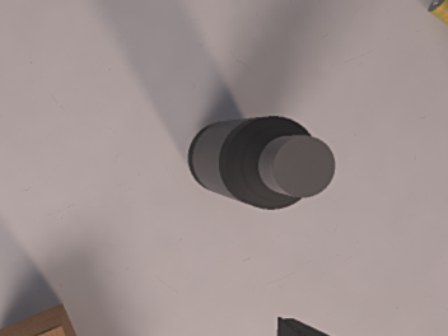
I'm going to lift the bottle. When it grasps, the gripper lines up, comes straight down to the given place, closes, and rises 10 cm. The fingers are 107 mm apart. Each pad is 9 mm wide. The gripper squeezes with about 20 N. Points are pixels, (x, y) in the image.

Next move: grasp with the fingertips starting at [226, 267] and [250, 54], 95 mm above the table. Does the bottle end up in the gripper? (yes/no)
no
